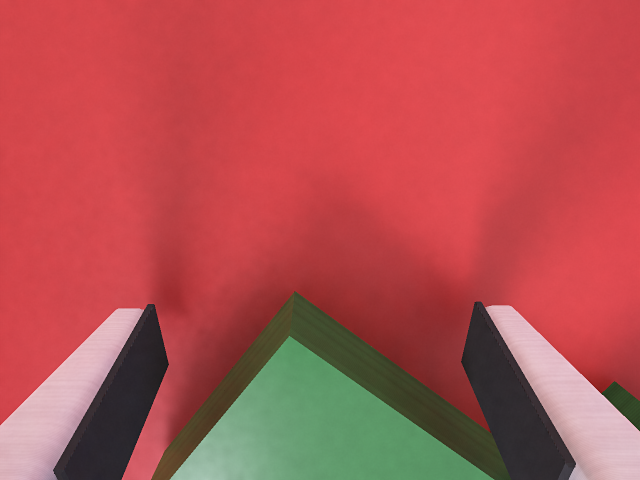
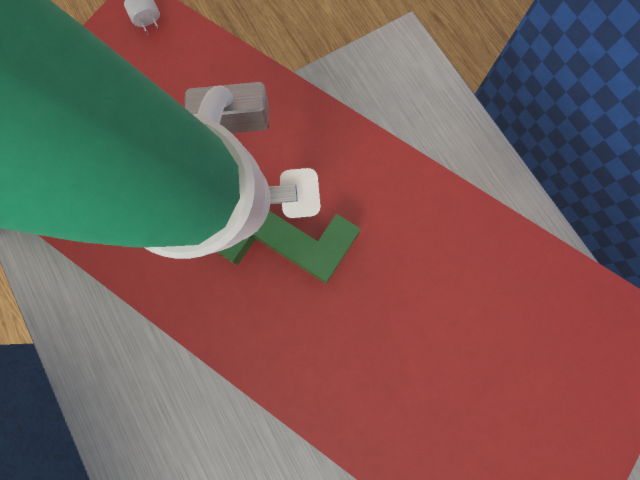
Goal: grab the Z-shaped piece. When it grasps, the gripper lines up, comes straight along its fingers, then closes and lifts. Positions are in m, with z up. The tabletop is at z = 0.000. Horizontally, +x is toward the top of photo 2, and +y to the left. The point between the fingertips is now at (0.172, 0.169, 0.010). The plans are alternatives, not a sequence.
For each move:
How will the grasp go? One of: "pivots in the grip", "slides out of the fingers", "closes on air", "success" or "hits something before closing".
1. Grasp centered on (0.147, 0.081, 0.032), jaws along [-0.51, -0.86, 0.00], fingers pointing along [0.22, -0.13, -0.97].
closes on air
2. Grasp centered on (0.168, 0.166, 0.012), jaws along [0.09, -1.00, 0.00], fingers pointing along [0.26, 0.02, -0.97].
slides out of the fingers
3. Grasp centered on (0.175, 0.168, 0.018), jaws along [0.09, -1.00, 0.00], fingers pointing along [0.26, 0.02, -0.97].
slides out of the fingers
